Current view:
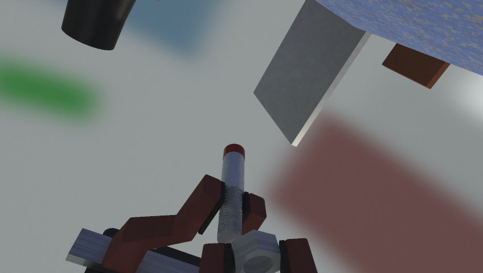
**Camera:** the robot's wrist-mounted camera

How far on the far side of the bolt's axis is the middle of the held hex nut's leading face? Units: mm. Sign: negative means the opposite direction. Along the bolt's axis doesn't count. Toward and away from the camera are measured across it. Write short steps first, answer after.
Leading end at (253, 245), bolt at (229, 239)
Gap along the axis ≈ 4.6 mm
Pushed straight on, it lands at (253, 235)
Its miss has a component of 5.0 px nearer to the camera
Scale that way ≈ 1.7 px/mm
Offset = 5.0 / 1.7 = 2.9 mm
Final answer: -2.9
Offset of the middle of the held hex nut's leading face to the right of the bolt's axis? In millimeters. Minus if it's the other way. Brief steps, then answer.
Leading end at (253, 245), bolt at (229, 239)
Gap along the axis ≈ 4.6 mm
Pushed straight on, it lands at (253, 235)
Its miss has a component of 24.0 px to the right
Scale that way ≈ 2.59 px/mm
Offset = 24.0 / 2.59 = 9.3 mm
Final answer: +9.3
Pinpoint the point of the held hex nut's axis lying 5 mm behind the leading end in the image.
(256, 257)
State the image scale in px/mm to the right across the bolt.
2.6
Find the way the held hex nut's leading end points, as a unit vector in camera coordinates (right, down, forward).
[-0.16, -0.54, 0.83]
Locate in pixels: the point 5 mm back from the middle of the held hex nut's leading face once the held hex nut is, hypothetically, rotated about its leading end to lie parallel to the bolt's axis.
(253, 257)
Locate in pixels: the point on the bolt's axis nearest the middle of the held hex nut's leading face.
(228, 250)
